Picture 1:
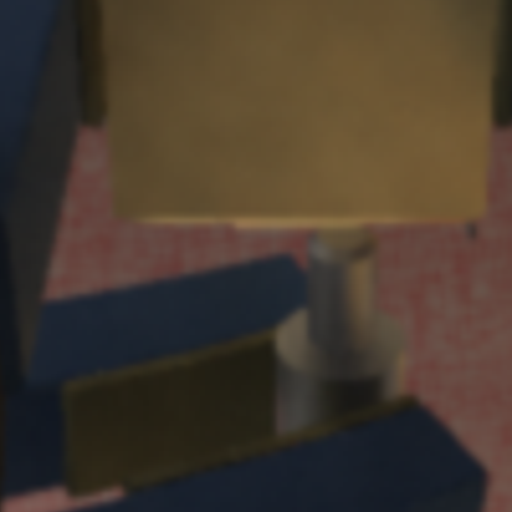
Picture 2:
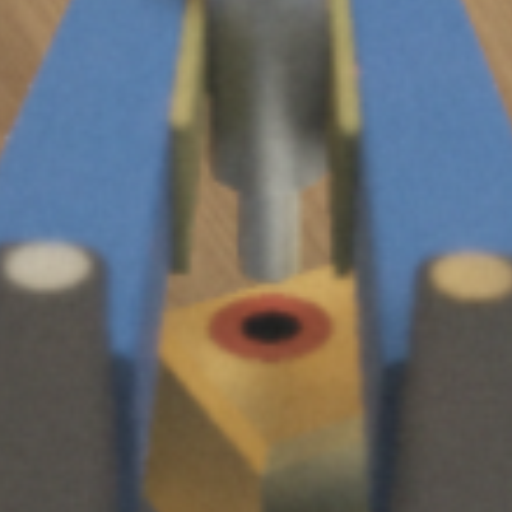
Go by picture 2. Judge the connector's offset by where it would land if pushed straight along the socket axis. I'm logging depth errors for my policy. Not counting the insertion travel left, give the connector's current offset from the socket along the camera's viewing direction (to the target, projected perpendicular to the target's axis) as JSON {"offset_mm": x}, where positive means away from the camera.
{"offset_mm": -1.2}
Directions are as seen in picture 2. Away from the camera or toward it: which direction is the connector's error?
Toward the camera.
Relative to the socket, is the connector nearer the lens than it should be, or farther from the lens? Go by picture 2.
Nearer
